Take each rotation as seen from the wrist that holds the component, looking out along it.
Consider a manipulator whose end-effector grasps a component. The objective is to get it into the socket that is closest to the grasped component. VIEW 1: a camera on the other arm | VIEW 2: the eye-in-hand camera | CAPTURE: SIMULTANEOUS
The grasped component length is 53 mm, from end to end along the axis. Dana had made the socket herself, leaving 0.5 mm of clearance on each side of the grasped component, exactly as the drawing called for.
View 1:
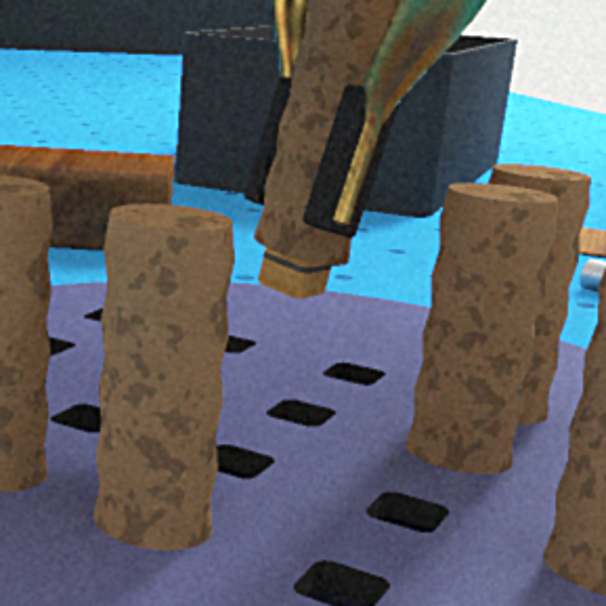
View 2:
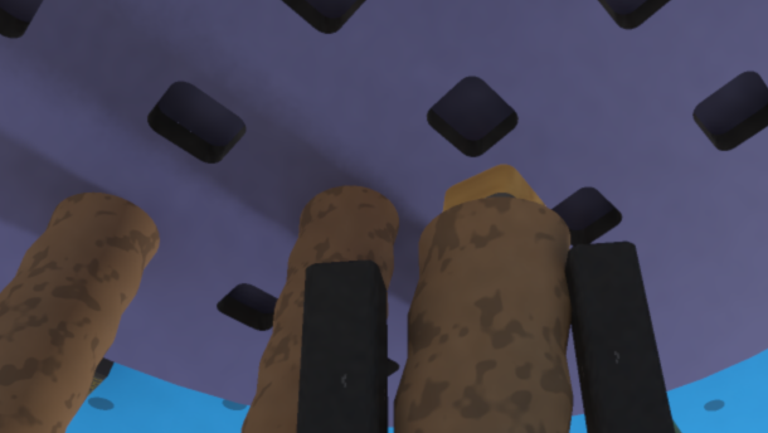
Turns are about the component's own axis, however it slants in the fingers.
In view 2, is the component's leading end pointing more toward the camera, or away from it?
away
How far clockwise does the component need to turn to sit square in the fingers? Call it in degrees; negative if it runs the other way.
32
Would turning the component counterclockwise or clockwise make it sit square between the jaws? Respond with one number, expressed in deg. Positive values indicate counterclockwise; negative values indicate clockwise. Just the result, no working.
-32
